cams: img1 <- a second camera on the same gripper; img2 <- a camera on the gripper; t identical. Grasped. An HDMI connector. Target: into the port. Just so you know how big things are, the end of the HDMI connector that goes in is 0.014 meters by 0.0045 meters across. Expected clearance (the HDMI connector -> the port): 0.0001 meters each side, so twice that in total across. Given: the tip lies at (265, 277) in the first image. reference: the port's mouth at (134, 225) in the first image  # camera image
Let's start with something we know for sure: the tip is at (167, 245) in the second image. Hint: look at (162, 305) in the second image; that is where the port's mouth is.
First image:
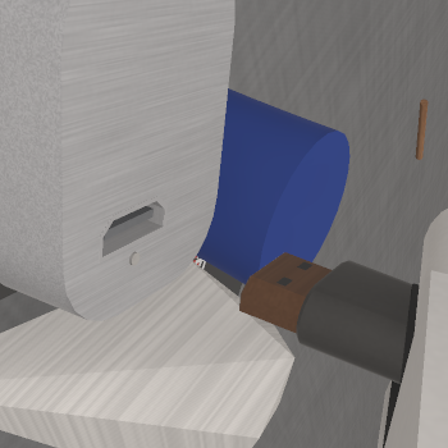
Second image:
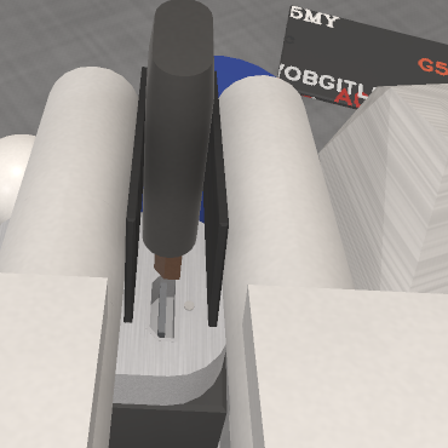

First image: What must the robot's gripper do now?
It's lined up and straight, so push it straight in.
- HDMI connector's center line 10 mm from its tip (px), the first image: (330, 302)
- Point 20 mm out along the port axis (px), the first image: (260, 275)
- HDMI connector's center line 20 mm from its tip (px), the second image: (173, 173)
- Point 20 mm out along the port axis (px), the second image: (167, 248)
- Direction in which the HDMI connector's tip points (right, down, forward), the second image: [-0.04, 0.63, 0.78]
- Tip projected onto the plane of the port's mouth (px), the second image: (162, 305)
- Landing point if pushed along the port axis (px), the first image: (134, 225)
